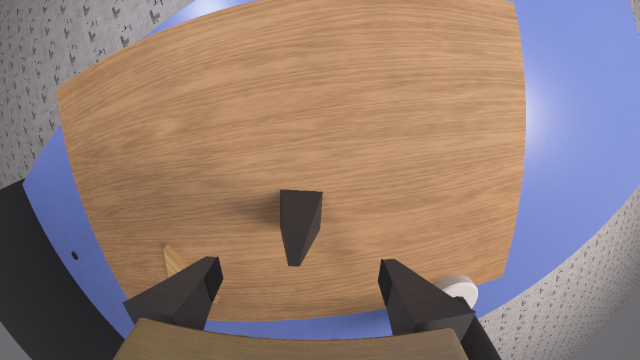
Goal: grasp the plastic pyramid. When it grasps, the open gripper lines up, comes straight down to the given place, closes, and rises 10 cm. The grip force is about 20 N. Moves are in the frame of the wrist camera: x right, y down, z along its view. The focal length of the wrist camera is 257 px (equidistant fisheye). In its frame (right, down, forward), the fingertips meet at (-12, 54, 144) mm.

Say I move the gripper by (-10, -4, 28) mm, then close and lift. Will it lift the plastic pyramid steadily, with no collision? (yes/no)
no
